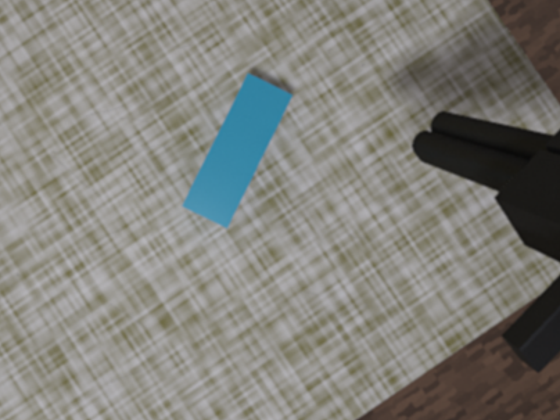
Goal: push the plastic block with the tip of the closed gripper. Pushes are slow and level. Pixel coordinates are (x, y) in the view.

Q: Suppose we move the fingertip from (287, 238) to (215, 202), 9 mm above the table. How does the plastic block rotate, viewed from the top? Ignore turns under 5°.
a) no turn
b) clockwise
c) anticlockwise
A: b
